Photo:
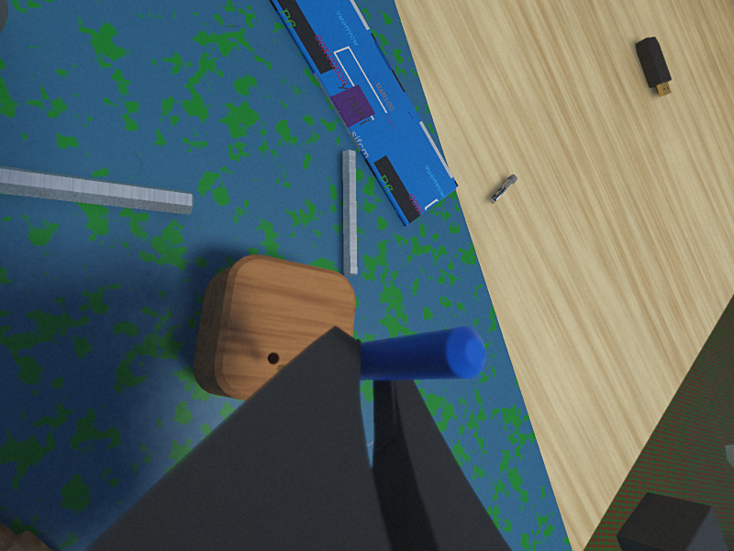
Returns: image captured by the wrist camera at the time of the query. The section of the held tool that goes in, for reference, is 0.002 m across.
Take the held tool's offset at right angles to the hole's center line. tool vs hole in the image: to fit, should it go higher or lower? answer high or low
high

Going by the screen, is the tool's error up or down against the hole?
The error is down on the screen.

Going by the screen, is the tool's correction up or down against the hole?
The correction is up on the screen.

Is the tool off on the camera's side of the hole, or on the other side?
the camera's side

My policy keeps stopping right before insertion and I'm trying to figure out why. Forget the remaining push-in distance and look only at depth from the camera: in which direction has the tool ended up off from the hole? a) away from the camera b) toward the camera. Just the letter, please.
b

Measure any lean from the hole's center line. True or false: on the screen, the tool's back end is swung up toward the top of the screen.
True

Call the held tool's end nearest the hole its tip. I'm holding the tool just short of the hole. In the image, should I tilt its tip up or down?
Up

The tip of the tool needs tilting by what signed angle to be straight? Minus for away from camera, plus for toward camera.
+2°

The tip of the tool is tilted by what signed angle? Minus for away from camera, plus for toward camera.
-2°
